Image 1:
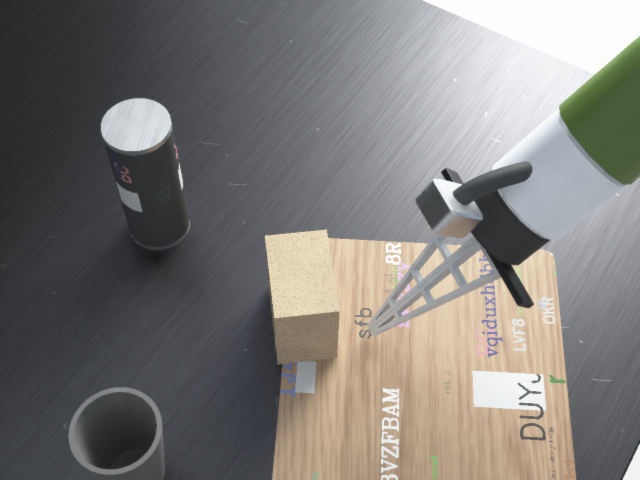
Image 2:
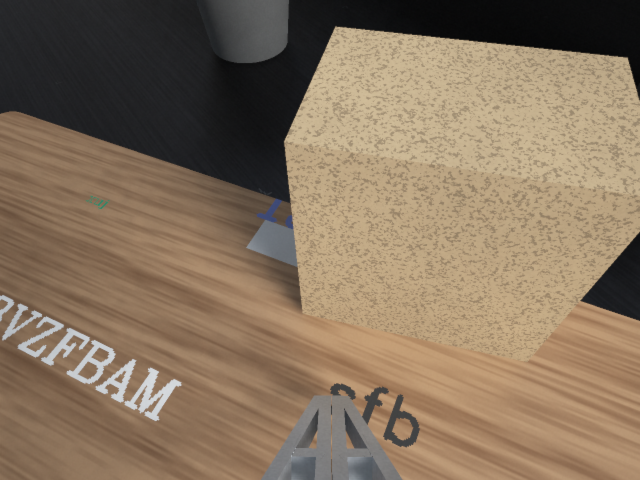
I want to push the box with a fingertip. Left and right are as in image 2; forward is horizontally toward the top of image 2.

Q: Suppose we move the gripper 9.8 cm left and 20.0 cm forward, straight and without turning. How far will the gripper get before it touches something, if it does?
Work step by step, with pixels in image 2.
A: Path of the gripper's tip: [331, 404] to [148, 39]
Height above the table: 0.8 cm to 0.8 cm
Nothing is in the way.
Answer: All the way
